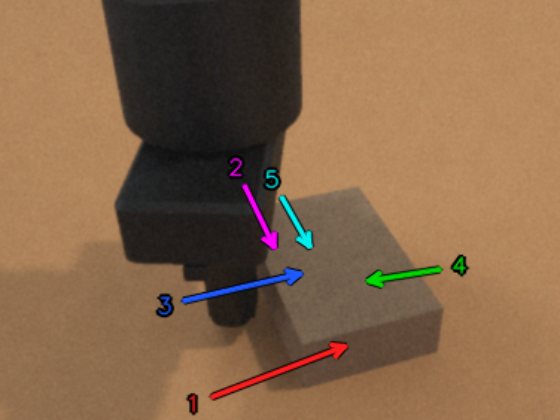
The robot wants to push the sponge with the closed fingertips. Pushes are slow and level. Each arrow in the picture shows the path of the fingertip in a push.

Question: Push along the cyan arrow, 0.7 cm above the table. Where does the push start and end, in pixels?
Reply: From (282, 197) to (309, 246)

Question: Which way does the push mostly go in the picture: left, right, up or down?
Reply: down

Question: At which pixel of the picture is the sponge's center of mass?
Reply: (333, 277)

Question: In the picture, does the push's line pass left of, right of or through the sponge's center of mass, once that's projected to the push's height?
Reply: Through it

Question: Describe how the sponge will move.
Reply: It slides along with almost no turn.
